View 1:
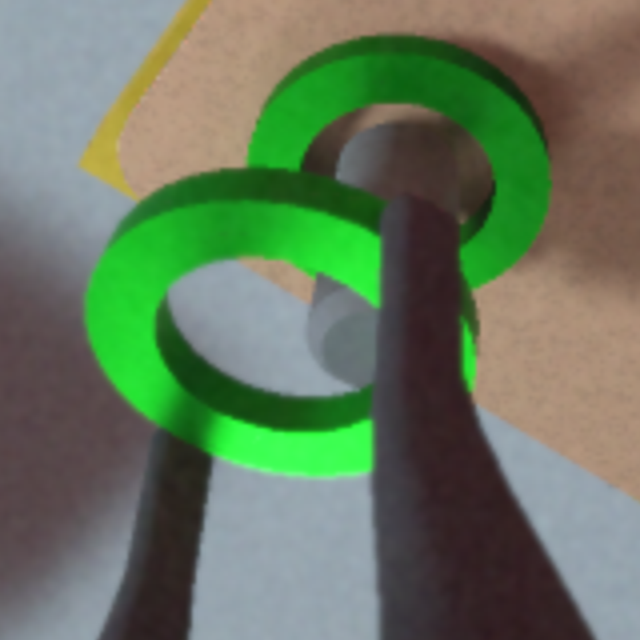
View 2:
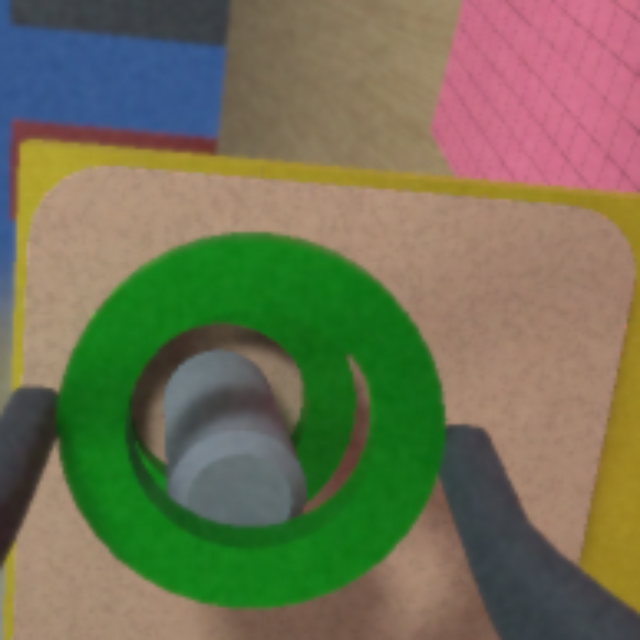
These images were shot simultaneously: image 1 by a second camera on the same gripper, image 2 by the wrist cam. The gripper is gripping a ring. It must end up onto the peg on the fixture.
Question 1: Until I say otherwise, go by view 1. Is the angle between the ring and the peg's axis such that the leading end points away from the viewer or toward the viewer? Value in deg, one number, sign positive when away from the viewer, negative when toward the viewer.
-5
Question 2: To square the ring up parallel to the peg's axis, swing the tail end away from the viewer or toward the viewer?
Toward
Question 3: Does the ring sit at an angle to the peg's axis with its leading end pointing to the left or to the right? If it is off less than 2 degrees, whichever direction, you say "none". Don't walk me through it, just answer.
Right
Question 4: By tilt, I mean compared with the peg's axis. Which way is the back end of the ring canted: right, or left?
It's canted left.
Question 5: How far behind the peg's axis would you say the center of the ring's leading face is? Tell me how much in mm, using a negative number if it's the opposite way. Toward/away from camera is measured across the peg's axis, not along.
-5
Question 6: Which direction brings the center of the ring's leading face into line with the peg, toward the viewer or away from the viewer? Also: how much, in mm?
Away, 5 mm
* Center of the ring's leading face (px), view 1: (288, 314)
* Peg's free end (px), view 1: (376, 352)
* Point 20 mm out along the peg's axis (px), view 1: (357, 505)
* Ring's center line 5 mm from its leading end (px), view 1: (277, 351)
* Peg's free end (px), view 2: (239, 503)
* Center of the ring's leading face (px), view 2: (250, 416)
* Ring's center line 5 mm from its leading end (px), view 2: (251, 433)
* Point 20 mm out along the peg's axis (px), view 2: (259, 601)
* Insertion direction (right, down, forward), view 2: [-0.10, -0.26, 0.96]
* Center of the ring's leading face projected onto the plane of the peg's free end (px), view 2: (248, 409)
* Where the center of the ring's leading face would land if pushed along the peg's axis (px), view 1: (291, 301)
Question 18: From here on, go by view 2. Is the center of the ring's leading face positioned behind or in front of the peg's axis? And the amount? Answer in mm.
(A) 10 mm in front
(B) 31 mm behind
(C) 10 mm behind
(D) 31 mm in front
A
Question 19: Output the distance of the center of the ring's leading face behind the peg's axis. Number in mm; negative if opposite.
-10
